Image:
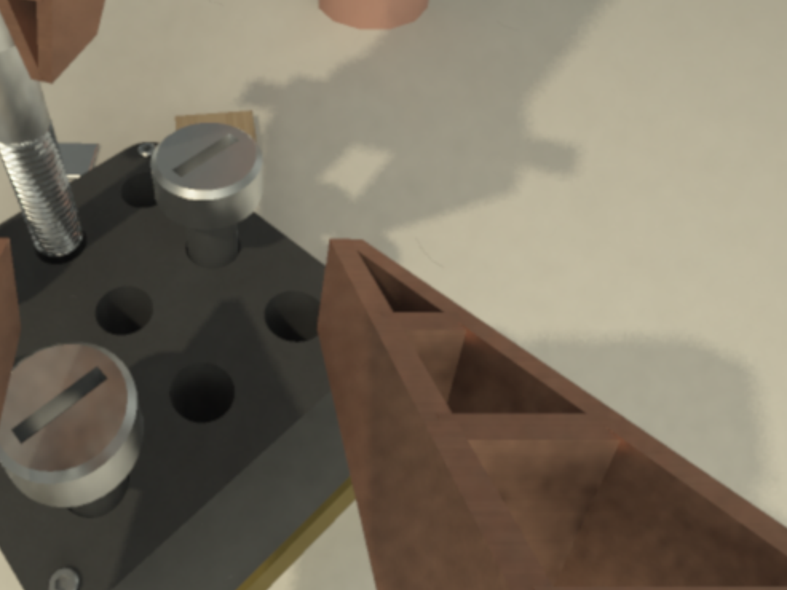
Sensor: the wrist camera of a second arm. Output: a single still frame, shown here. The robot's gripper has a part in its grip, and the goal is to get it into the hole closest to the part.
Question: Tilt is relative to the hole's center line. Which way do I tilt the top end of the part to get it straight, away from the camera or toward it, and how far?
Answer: Away from the camera, 5 degrees
